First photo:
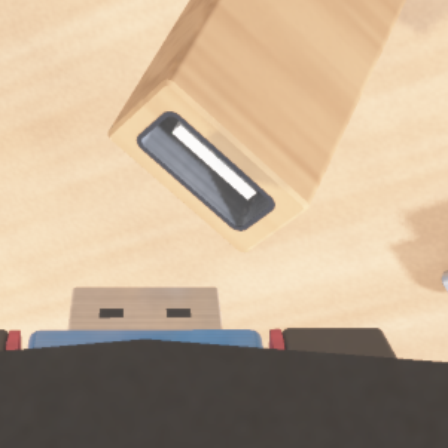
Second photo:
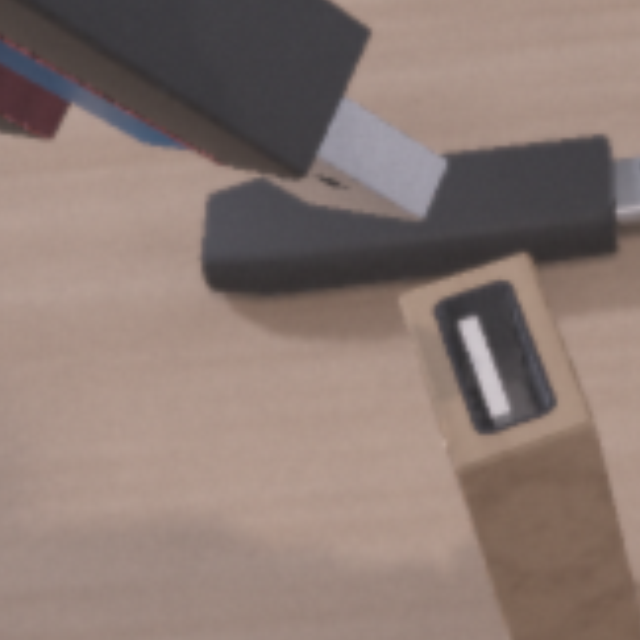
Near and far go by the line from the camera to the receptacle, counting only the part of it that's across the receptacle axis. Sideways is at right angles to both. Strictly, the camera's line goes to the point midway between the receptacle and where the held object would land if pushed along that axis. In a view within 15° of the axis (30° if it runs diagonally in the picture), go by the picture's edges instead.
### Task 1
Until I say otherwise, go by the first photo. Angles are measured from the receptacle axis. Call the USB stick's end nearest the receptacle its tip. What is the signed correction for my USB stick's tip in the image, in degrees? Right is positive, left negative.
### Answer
10°
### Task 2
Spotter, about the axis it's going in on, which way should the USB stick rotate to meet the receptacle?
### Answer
Clockwise
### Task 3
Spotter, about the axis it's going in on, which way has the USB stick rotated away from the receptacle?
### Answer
Counterclockwise
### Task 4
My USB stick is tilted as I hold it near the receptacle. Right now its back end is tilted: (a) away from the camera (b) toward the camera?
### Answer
b
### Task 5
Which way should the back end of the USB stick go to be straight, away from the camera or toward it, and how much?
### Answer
Away from the camera, 30 degrees.
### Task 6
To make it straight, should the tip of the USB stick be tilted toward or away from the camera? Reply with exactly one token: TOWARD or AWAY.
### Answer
TOWARD
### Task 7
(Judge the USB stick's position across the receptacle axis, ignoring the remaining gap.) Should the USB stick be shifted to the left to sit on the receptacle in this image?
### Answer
Yes
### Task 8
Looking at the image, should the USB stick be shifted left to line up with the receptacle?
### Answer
Yes
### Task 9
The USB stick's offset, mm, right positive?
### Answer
1 mm
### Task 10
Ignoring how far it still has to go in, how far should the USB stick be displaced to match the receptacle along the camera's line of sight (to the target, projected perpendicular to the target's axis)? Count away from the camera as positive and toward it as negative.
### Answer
+4 mm
